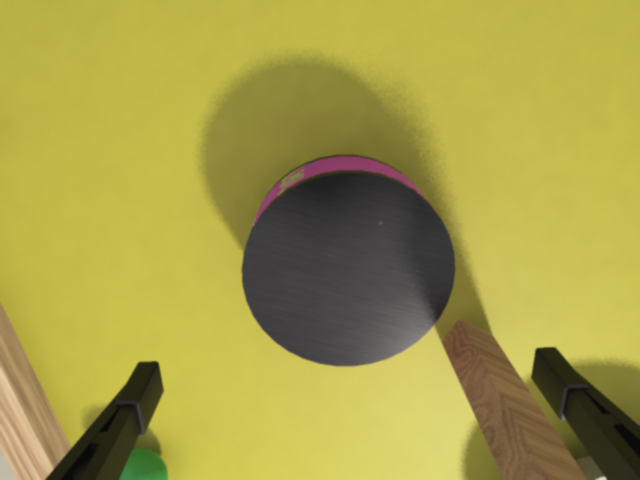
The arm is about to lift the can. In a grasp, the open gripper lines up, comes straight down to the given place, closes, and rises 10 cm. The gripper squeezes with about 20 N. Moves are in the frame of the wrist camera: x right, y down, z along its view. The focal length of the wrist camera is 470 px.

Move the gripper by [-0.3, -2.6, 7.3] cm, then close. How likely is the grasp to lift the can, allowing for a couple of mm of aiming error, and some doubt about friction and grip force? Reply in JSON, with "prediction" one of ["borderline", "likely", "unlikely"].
{"prediction": "borderline"}
